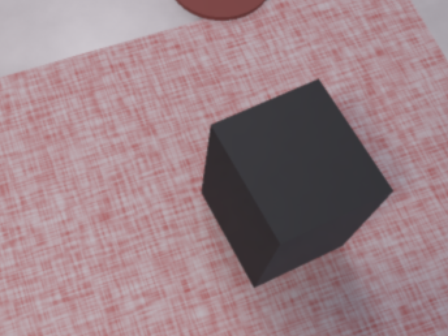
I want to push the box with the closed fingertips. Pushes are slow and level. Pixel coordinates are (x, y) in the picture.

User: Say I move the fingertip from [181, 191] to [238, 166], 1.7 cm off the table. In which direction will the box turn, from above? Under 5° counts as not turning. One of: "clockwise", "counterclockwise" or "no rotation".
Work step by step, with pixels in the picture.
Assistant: In the picture, it goes mostly right.
The center of mass is at [283, 191]. Projected to the push's height, it's at [275, 208].
The push's line passes above the center of mass.
Pushing right, above the center of mass, turns it clockwise.
Answer: clockwise
